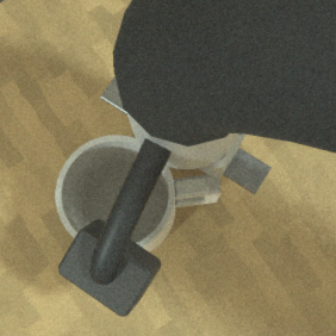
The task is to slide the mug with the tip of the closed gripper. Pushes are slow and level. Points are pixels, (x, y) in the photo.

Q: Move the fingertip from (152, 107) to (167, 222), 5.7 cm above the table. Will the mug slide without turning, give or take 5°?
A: No.

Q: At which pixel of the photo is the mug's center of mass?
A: (131, 201)

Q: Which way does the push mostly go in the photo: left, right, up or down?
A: down
